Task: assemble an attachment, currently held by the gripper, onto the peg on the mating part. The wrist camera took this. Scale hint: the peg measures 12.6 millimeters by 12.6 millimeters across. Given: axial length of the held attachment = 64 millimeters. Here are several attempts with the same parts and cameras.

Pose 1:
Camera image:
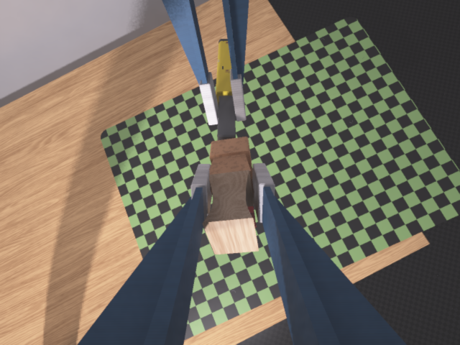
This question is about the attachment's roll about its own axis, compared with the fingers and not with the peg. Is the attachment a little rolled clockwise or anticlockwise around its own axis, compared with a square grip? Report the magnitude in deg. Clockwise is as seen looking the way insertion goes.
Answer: 9° anticlockwise
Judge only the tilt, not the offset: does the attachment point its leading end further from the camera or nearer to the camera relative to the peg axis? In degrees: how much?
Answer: 7° further
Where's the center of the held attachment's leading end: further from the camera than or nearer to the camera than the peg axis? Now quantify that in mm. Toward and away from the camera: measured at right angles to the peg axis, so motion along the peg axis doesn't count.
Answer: 0 mm
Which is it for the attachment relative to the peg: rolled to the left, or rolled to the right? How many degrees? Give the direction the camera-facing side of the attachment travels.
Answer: 9° left
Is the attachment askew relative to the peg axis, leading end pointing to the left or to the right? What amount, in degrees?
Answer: 1° right
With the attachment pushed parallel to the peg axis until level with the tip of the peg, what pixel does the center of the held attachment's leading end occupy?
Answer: [231, 142]

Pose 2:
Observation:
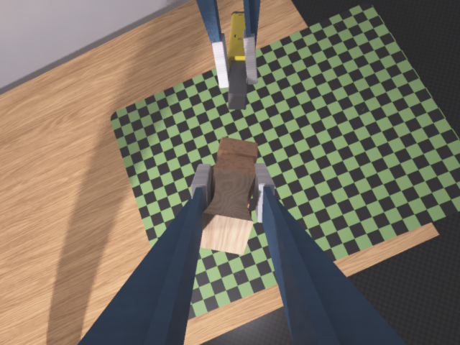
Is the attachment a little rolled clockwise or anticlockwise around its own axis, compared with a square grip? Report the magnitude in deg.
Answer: 8° clockwise
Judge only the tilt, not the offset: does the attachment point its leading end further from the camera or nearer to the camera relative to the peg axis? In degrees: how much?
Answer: 10° further
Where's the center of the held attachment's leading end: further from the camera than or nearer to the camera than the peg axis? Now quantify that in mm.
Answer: 19 mm further
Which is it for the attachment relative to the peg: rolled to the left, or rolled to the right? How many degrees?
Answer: 7° right
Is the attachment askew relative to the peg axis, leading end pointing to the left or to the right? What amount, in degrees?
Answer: 4° right
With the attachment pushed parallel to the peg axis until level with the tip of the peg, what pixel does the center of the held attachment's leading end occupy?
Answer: [237, 124]

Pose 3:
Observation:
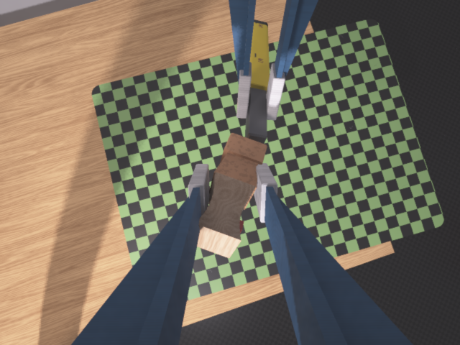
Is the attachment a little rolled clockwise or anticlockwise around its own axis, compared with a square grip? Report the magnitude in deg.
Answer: 12° clockwise
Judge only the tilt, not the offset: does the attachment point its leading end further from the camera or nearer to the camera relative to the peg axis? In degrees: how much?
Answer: 4° further
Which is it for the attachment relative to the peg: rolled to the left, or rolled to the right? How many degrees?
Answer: 1° right
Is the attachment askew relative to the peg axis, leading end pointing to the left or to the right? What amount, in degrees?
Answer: 12° right
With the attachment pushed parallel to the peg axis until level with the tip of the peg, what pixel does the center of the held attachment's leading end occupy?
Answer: [245, 141]

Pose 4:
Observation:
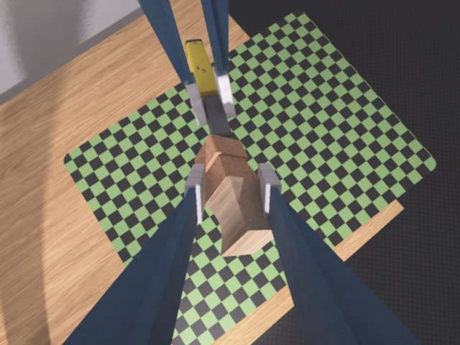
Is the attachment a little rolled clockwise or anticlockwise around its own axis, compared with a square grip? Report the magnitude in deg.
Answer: 31° clockwise
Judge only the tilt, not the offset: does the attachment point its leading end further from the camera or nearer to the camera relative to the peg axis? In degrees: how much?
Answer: 5° nearer
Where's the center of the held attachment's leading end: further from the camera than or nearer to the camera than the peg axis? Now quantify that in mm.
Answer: 1 mm nearer
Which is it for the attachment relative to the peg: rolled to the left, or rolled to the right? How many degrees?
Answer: 31° right
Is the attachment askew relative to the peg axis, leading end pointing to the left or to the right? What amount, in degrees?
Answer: 3° left
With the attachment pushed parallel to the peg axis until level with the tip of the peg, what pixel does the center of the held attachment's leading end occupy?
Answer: [215, 142]

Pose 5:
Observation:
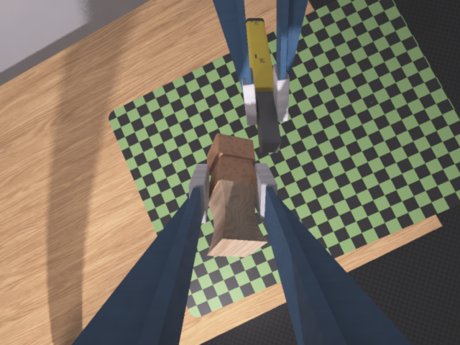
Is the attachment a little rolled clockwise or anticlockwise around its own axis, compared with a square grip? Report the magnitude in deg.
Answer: 19° clockwise
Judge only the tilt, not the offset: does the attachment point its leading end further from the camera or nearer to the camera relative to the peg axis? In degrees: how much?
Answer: 0°
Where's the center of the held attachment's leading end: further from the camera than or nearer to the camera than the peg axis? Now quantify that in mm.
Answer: 5 mm nearer
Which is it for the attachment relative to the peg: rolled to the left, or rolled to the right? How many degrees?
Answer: 19° right
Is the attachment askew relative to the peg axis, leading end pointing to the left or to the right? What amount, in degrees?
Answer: 2° left
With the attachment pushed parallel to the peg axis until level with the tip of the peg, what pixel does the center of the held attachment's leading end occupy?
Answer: [229, 146]
